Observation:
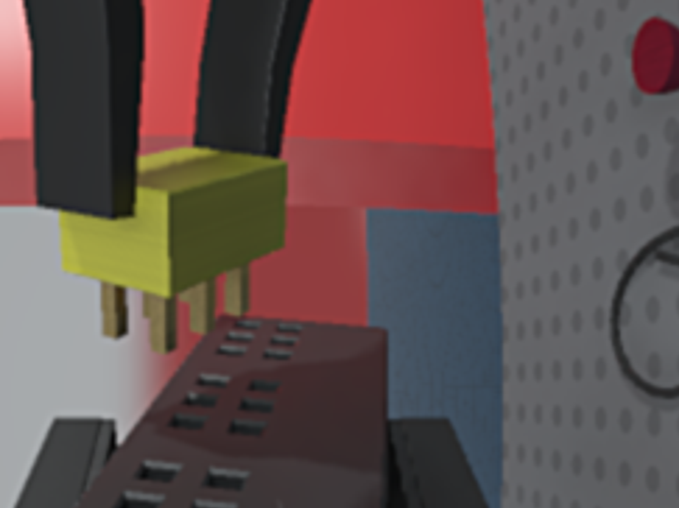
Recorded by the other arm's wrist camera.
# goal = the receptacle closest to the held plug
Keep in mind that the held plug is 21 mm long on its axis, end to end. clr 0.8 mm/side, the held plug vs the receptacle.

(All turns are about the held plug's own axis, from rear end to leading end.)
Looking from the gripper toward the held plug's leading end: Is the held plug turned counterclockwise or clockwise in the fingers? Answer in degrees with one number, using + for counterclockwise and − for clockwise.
0
